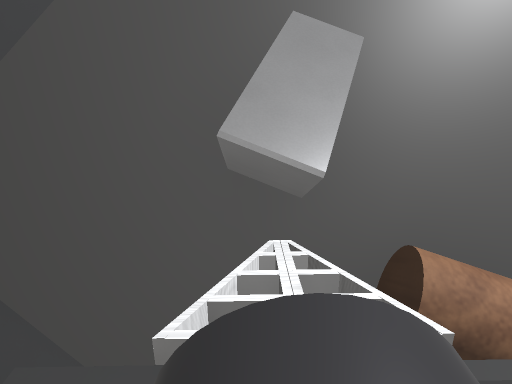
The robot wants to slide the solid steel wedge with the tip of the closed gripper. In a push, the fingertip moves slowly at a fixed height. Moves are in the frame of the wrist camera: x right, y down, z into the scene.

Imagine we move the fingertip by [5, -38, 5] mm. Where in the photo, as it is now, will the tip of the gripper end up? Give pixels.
[290, 144]

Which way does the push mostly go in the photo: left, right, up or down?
up

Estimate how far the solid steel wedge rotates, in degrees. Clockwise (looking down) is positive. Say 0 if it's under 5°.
0
